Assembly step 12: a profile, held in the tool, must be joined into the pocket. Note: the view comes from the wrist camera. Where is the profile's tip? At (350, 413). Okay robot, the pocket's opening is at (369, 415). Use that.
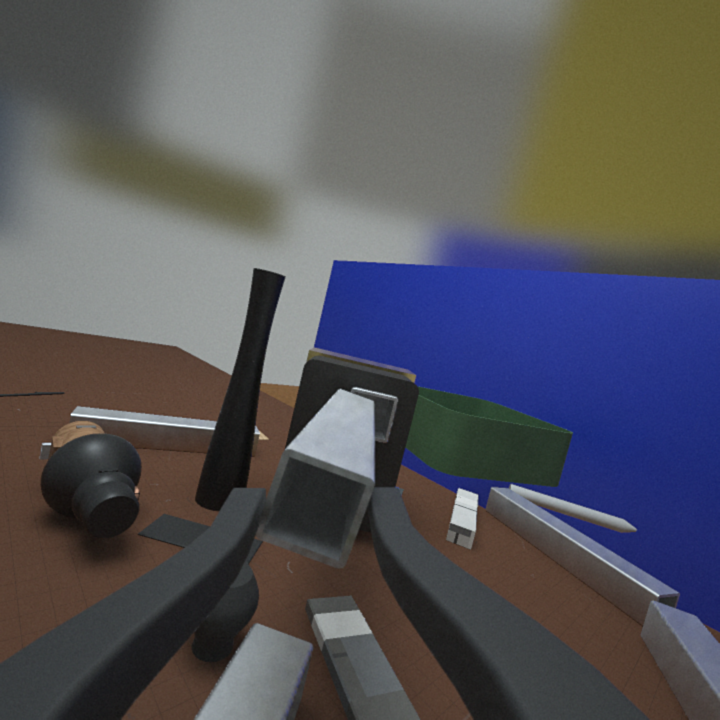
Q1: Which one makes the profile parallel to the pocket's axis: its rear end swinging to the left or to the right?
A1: right
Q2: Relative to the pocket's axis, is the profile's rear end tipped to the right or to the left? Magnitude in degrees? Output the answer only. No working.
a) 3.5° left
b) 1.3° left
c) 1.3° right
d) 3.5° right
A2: a
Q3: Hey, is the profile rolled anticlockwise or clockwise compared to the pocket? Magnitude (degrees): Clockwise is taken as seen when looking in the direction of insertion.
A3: clockwise, 6.3°
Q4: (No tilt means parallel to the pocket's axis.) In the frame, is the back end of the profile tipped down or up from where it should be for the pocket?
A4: up
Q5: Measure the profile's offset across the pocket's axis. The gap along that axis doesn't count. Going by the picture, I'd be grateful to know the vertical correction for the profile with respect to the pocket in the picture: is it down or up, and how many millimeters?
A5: Down, 3.3 mm
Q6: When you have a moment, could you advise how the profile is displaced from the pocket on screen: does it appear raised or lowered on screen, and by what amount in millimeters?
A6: Raised, 3.3 mm
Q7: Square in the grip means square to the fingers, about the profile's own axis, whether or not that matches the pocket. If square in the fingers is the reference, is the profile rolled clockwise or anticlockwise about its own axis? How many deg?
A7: clockwise, 18.6°
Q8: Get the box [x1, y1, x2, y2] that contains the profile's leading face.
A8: [325, 388, 375, 438]
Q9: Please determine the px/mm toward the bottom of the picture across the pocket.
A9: 1.8
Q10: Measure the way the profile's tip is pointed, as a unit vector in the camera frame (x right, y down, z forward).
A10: [0.04, -0.03, 1.00]
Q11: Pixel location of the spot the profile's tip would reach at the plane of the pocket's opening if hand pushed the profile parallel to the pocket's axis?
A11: (350, 409)
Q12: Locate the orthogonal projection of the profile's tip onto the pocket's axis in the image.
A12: (370, 419)
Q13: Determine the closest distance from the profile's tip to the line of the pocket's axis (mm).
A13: 11.1 mm
